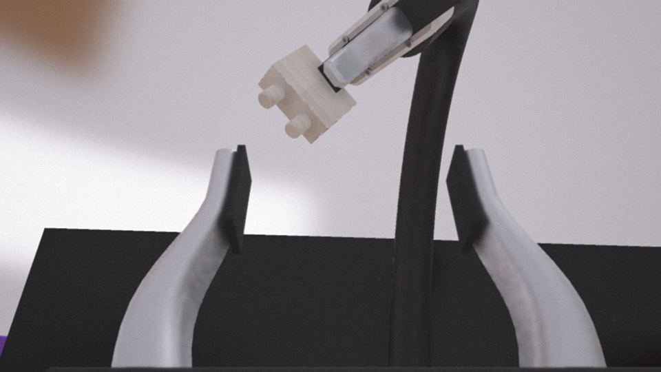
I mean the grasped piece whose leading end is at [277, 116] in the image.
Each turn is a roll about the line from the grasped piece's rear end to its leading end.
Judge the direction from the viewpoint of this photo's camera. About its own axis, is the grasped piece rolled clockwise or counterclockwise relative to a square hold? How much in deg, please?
counterclockwise, 7°
